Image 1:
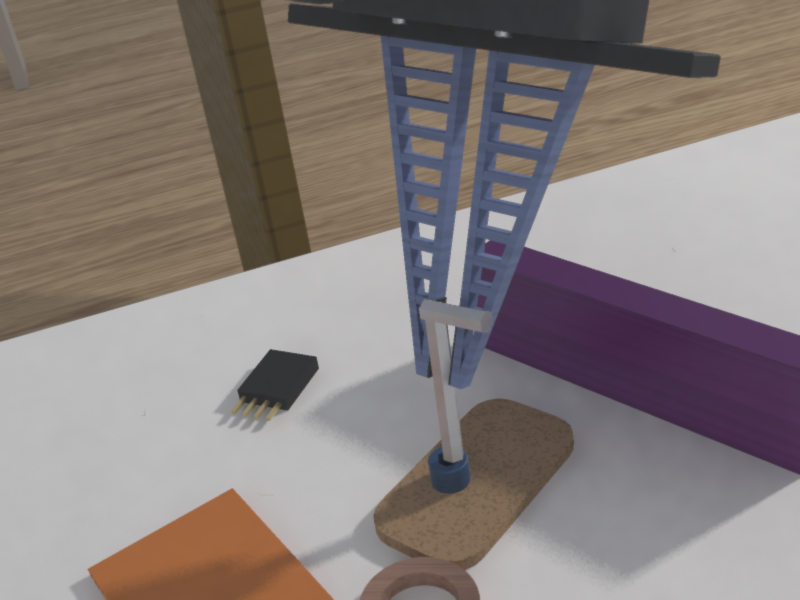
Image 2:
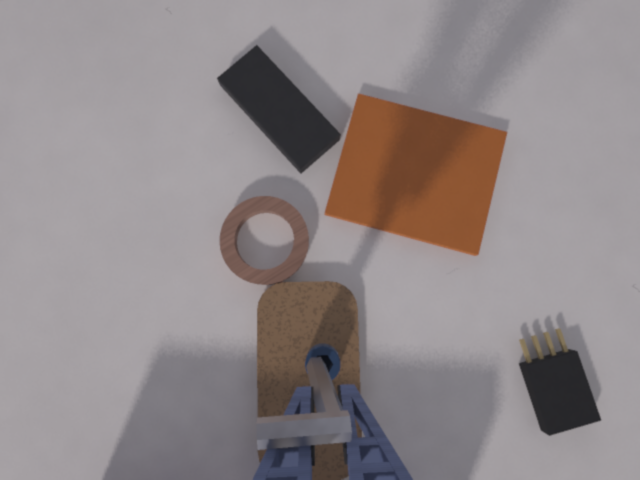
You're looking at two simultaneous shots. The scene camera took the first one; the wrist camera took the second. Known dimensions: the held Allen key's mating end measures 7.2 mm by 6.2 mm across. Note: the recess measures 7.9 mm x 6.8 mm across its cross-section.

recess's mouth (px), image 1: (447, 458)
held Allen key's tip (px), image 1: (453, 457)
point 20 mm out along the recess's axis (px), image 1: (441, 412)
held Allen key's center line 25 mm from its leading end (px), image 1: (445, 392)
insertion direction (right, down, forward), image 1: [0.13, 0.82, 0.56]
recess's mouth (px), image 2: (322, 364)
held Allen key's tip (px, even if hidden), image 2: (315, 365)
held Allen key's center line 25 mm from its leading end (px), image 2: (322, 387)
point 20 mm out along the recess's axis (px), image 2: (323, 374)
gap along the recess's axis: 2 mm
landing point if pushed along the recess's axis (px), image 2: (315, 364)
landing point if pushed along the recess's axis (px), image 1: (454, 460)
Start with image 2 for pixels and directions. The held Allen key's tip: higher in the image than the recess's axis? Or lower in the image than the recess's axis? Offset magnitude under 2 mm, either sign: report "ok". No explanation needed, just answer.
ok
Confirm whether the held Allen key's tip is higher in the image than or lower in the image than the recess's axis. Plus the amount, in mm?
0 mm
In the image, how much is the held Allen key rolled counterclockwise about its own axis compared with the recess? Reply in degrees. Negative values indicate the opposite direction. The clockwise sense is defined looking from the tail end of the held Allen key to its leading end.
2
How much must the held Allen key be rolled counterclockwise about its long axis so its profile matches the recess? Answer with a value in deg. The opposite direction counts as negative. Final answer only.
-2
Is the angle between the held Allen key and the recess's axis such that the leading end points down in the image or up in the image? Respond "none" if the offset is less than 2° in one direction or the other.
up
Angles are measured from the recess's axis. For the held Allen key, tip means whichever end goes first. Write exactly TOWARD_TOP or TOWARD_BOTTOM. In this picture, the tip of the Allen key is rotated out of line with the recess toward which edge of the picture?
TOWARD_TOP
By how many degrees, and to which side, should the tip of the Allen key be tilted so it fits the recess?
6° to the right
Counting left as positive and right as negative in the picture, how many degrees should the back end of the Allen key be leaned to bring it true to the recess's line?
6°
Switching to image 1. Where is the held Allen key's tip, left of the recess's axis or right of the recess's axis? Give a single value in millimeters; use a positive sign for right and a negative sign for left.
2
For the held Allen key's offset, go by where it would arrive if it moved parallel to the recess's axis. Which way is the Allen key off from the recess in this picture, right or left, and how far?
Right, 2 mm
